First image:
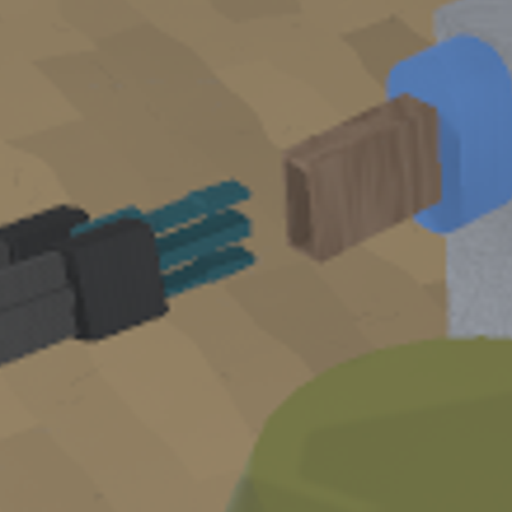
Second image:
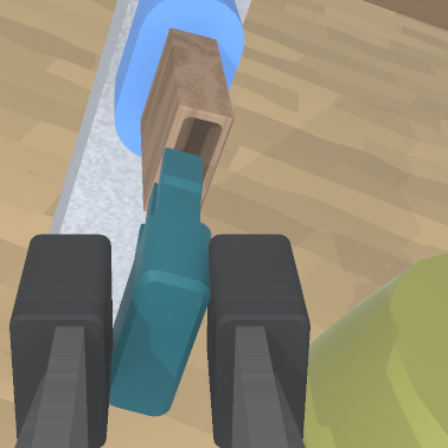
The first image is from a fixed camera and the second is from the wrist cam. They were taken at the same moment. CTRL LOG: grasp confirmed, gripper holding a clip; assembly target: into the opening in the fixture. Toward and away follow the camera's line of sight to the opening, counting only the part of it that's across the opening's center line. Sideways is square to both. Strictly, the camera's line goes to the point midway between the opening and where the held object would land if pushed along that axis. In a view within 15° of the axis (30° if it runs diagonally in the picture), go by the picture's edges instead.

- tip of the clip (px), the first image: (244, 221)
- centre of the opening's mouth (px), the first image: (299, 208)
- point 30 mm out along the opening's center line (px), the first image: (190, 262)
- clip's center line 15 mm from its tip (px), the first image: (184, 244)
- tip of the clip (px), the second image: (170, 195)
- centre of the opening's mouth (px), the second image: (188, 166)
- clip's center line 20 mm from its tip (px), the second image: (163, 263)
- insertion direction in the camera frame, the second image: [-0.04, -0.41, 0.91]
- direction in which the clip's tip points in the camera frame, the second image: [0.06, -0.38, 0.92]
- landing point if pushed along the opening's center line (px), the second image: (167, 160)
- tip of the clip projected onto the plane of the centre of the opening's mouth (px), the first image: (286, 200)

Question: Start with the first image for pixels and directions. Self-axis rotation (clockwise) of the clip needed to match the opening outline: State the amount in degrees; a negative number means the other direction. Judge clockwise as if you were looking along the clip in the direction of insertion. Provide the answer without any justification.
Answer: 1

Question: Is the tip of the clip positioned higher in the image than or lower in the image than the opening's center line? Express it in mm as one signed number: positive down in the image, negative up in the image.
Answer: -2.7

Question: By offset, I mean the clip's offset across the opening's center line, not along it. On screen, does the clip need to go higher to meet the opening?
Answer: No

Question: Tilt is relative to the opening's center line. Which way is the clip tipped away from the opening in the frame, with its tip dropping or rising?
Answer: dropping

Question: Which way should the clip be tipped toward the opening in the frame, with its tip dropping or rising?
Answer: rising

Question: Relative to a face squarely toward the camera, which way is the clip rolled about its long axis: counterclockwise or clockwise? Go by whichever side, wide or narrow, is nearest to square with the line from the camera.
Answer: clockwise

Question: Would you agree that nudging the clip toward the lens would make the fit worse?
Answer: No

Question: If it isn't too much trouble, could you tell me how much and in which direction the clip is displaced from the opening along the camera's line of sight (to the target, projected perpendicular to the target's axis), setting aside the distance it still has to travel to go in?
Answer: 3.1 mm away from the camera

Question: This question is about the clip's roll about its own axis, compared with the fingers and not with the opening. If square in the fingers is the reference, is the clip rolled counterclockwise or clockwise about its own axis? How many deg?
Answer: 15° clockwise

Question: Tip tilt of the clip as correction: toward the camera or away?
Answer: As correction, the tip should be tilted 5° away from the camera.

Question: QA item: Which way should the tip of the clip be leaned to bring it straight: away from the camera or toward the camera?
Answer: The tip should be leaned 5° away from the camera.

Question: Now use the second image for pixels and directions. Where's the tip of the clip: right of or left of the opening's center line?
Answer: left

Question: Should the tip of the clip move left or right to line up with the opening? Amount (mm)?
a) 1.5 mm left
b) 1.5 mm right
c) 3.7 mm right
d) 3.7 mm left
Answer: c

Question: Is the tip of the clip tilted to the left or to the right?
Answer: The tip is tilted to the right.

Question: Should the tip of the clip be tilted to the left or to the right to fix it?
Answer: The tip should be tilted to the left.

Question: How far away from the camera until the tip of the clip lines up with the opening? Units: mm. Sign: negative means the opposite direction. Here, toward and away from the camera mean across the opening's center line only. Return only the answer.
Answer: 1.9

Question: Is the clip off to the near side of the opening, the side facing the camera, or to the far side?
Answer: near
